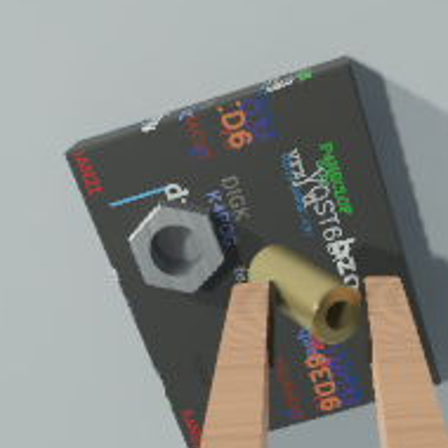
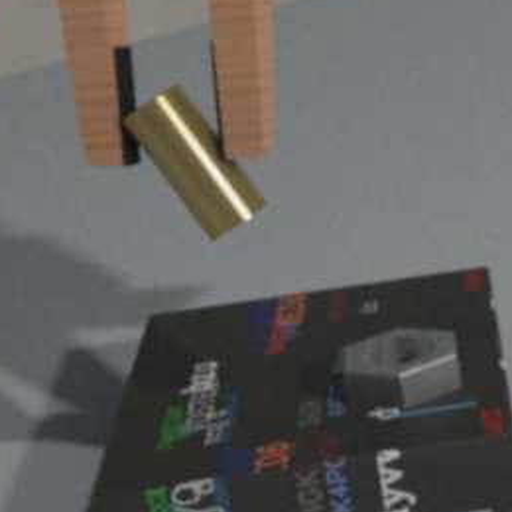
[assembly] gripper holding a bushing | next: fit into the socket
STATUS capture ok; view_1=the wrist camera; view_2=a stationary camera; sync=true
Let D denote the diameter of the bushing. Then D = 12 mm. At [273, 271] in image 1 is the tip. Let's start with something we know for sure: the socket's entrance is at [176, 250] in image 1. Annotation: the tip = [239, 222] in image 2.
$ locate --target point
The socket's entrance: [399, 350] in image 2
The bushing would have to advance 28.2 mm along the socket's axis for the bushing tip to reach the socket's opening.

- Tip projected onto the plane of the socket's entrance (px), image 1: [277, 233]
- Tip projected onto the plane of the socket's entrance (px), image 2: [264, 364]
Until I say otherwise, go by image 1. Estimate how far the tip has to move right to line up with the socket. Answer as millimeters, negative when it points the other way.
-23
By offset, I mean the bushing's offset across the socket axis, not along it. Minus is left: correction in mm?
-23 mm
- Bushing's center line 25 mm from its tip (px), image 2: [156, 110]
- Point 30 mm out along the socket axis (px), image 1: [158, 294]
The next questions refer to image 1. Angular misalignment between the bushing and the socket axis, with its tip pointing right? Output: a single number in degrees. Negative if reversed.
-28
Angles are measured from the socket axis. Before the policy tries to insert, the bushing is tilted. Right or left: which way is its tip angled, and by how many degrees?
Left, 28 degrees
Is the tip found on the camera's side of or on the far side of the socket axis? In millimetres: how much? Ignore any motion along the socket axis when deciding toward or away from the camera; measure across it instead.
Camera's side, 11 mm
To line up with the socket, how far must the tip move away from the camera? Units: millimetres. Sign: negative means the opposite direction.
11
